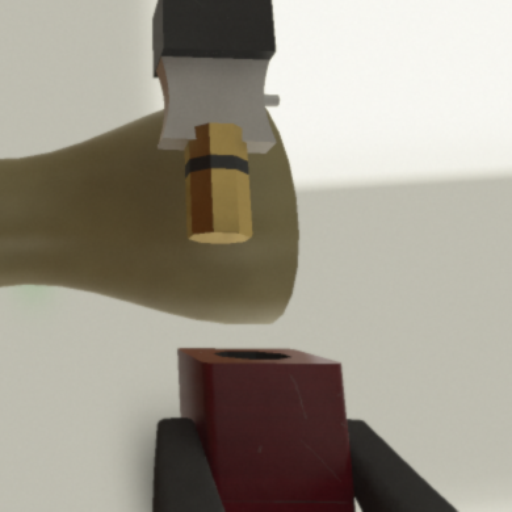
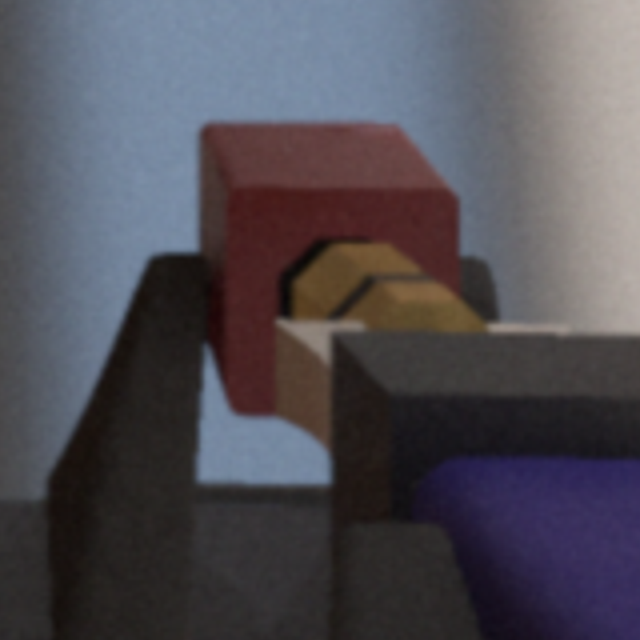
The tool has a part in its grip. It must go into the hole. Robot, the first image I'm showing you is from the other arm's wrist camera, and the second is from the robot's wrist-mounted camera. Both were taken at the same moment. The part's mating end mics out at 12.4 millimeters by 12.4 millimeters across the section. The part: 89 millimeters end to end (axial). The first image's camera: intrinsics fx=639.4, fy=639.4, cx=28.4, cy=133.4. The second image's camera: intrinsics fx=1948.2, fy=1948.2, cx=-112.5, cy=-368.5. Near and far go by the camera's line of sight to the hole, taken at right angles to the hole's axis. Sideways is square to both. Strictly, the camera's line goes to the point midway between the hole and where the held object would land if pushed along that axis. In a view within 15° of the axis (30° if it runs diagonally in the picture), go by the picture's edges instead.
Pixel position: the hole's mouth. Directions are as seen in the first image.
(252, 355)

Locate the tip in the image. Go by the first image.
(219, 238)

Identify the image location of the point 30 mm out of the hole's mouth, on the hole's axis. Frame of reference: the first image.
(240, 198)

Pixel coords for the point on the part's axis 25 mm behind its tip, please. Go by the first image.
(214, 126)

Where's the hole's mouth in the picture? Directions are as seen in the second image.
(343, 303)

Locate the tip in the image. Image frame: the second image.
(359, 311)

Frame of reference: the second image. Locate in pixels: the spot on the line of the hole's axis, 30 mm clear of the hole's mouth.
(408, 425)

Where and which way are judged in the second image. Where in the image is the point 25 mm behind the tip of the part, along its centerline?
(438, 386)

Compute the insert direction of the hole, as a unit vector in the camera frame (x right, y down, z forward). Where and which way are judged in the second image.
[0.04, -0.02, 1.00]

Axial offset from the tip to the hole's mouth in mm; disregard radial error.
22.5 mm

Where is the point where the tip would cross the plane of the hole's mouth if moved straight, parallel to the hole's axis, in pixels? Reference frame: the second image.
(315, 231)

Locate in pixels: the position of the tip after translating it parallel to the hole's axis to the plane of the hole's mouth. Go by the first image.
(226, 350)

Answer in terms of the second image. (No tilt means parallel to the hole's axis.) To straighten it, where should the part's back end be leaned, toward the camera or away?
It should be leaned away from the camera.

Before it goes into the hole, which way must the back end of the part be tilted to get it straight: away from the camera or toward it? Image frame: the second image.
The back end must be tilted 5° away from the camera.

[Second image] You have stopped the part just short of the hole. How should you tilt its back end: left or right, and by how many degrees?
Left, 6°

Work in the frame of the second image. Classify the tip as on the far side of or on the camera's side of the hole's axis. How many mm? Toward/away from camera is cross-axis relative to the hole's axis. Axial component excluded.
7.9 mm to the camera's side

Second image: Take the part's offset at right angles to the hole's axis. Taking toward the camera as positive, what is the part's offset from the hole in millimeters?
7.9 mm
